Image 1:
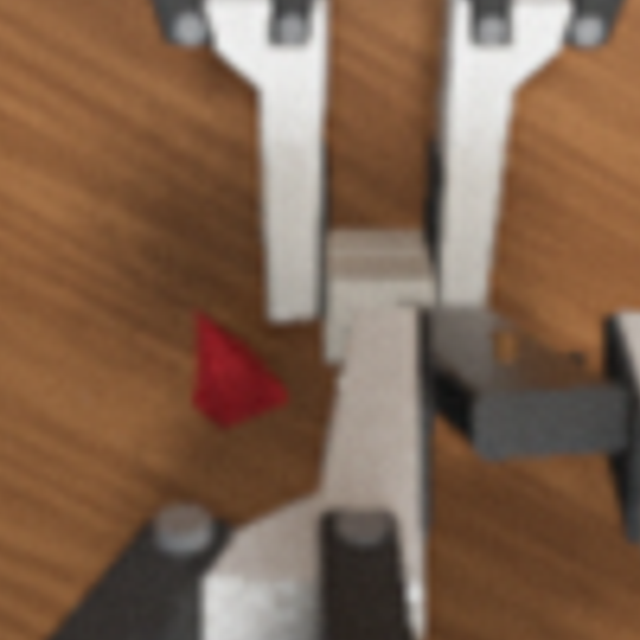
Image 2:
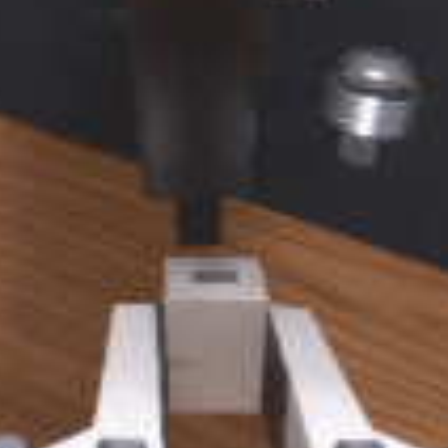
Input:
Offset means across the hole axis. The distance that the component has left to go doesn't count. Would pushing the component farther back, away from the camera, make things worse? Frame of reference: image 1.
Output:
No
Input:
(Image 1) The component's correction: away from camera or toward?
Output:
Away from the camera.
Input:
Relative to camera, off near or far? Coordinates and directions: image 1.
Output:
Near
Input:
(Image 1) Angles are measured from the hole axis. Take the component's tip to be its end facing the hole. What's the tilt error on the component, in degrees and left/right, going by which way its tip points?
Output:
9° left
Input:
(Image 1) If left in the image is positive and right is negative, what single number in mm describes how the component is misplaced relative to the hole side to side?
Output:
-5 mm
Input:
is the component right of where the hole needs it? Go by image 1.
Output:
yes
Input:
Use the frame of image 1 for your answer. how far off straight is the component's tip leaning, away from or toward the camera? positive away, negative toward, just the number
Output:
+13°
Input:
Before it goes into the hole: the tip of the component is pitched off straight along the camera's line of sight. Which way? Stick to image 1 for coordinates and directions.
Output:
Away from the lens
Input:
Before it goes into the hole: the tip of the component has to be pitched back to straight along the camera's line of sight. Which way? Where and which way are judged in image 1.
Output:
Toward the lens
